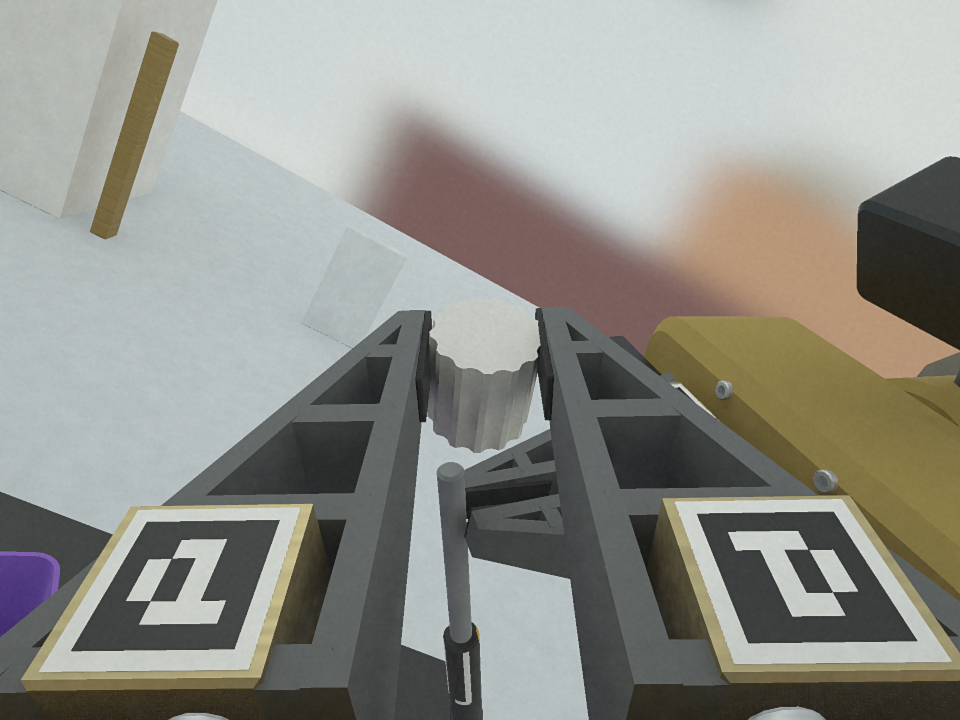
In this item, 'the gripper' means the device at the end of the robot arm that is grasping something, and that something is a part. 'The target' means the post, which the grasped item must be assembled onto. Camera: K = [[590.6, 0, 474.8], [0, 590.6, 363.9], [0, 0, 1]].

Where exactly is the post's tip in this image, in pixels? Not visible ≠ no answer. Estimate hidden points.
[450, 469]

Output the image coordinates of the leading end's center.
[477, 412]

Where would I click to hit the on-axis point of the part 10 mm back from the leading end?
[482, 374]

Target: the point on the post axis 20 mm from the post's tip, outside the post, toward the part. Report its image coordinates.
[444, 385]

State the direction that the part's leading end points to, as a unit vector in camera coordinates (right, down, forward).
[-0.08, 0.70, 0.71]

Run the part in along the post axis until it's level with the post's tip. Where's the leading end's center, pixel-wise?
[478, 462]

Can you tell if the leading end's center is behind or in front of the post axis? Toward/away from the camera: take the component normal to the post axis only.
behind

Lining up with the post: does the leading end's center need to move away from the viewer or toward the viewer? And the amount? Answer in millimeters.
1.4 mm toward

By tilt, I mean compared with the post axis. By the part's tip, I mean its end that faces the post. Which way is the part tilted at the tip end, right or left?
Left

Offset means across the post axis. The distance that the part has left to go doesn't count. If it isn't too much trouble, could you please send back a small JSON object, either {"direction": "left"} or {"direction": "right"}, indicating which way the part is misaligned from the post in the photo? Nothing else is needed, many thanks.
{"direction": "right"}

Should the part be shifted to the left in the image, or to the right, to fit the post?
It should be shifted to the left.

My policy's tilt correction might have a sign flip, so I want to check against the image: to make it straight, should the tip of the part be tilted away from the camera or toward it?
The tip should be tilted toward the camera.

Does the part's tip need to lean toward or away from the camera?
It needs to lean toward the camera.
